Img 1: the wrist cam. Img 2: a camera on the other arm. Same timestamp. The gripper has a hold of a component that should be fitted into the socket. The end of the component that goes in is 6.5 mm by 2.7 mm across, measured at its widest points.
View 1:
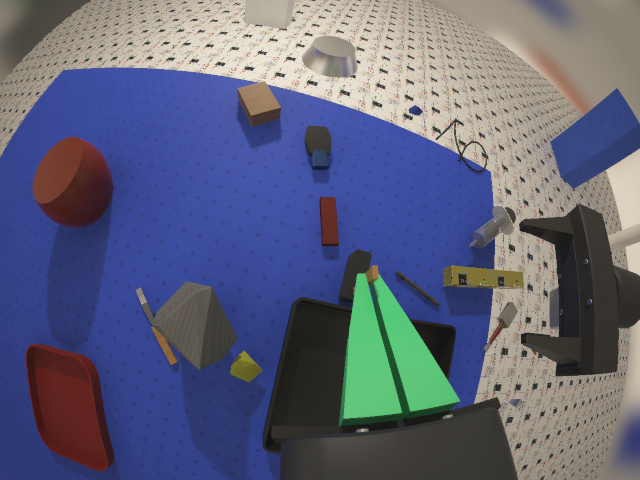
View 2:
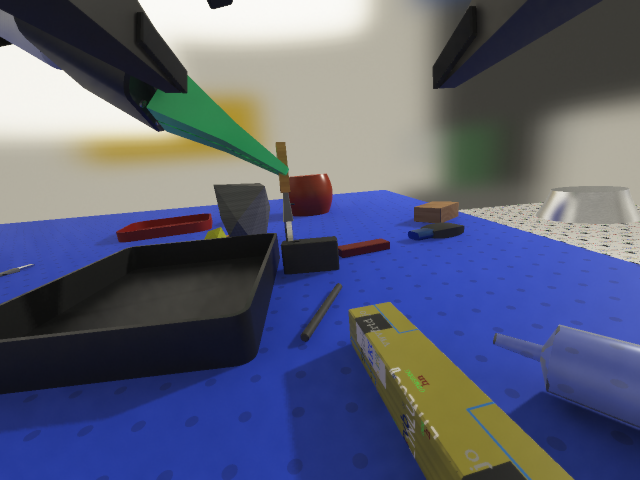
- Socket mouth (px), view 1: (356, 286)
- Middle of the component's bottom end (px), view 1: (355, 291)
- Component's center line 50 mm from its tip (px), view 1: (366, 280)
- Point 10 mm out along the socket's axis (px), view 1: (359, 284)
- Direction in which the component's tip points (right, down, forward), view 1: [-0.02, 0.33, 0.94]
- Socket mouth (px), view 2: (295, 241)
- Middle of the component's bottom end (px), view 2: (290, 241)
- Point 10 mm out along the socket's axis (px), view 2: (294, 229)
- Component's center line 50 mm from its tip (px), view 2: (283, 177)
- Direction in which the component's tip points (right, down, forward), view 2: [0.09, 0.99, 0.08]
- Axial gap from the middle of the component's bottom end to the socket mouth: 1 mm
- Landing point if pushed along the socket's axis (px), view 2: (290, 242)
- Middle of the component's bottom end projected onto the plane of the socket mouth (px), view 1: (354, 291)
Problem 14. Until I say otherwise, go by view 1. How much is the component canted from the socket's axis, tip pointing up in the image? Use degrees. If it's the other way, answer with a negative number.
-5.0
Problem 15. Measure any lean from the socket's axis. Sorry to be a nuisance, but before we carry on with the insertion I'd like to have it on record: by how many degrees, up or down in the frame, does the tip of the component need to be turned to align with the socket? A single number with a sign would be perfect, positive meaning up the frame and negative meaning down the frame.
+5.0°
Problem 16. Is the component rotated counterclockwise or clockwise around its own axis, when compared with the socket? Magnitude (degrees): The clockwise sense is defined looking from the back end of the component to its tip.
Hard to tell from this view: somewhere between 13.0 degrees clockwise and 20.0 degrees counterclockwise. I'd look again from closer, or from another side.
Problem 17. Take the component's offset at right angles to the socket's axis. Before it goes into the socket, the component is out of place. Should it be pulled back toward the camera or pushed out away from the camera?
Pushed out
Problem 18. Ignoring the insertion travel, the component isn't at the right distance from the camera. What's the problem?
It's too close to the camera.
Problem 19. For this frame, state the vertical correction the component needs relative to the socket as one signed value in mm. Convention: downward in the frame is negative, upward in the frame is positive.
+4 mm
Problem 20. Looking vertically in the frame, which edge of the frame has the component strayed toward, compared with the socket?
The bottom edge
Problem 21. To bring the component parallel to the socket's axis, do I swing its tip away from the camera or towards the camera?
Towards
